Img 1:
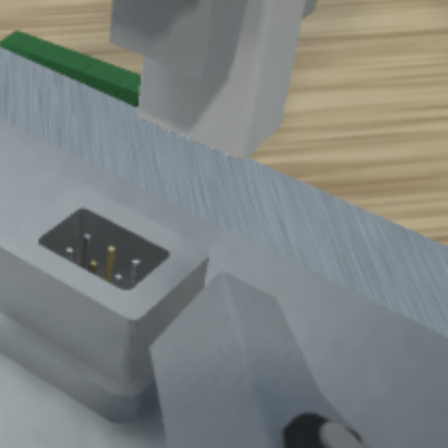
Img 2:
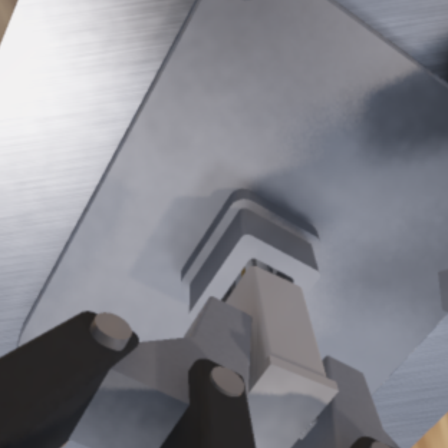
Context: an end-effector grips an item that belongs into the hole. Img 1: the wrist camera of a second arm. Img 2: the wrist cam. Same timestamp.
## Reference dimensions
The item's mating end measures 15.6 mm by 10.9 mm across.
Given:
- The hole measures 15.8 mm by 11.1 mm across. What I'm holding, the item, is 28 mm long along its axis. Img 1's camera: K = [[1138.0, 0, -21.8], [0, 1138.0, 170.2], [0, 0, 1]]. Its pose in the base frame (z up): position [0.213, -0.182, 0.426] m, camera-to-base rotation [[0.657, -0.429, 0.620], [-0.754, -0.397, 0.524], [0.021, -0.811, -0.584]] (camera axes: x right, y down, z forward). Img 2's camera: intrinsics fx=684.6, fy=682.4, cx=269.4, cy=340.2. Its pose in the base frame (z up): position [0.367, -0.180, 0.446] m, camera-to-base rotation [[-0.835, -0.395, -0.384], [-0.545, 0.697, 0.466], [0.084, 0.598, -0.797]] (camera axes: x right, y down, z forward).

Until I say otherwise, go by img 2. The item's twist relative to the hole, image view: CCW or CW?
CCW
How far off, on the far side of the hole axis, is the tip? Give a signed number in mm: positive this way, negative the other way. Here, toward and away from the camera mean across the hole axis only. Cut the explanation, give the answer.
-11.6
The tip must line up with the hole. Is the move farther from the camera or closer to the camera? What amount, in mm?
farther, 11.6 mm
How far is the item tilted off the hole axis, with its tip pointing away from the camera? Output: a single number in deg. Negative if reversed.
-1
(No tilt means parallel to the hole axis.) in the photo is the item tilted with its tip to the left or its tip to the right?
left
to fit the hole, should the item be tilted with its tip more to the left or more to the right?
right
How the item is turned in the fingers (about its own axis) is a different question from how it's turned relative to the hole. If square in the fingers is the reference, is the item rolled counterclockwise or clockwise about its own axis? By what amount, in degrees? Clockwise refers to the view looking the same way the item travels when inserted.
0 degrees
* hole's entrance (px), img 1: (103, 247)
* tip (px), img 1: (208, 120)
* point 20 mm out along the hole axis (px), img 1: (116, 127)
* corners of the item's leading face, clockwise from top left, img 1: (133, 117), (178, 81), (284, 123), (242, 163)
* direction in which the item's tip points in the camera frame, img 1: [0.00, 0.79, 0.61]
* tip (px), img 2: (254, 308)
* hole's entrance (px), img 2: (253, 296)
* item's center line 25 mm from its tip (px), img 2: (271, 405)
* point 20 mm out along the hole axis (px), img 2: (260, 353)
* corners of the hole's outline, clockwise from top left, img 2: (251, 256), (296, 279), (255, 332), (212, 311)
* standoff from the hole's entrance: 21.8 mm
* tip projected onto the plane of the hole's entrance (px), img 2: (247, 248)
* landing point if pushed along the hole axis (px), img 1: (186, 251)
